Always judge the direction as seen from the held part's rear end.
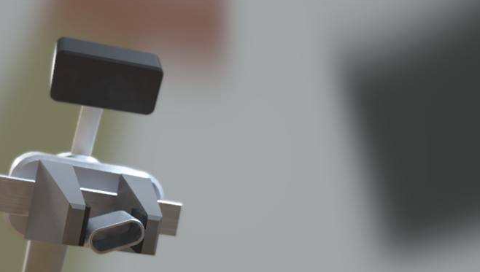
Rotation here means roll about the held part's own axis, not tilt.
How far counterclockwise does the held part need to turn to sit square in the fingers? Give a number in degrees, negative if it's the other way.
24

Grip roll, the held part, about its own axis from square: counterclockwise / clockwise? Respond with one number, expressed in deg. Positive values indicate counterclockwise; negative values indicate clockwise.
-24
